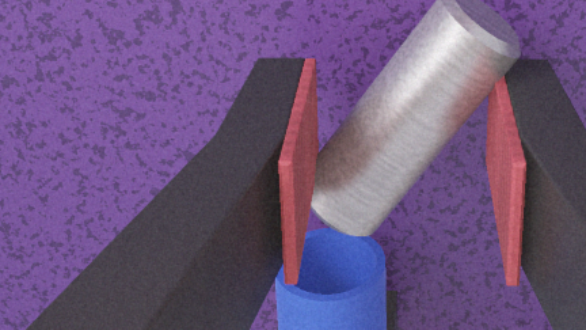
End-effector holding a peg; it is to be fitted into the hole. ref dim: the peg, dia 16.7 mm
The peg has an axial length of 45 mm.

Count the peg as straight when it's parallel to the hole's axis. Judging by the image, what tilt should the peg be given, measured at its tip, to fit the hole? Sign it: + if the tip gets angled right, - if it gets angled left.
35°

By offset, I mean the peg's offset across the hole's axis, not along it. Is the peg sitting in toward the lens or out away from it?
in

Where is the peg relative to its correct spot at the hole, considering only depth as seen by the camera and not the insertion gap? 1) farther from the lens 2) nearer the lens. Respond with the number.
2

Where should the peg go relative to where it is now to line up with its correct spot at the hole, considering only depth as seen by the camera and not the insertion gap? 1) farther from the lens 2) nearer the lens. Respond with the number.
1

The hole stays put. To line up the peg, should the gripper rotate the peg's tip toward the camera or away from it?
Rotate the tip 4° toward the camera.

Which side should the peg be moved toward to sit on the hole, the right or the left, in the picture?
left
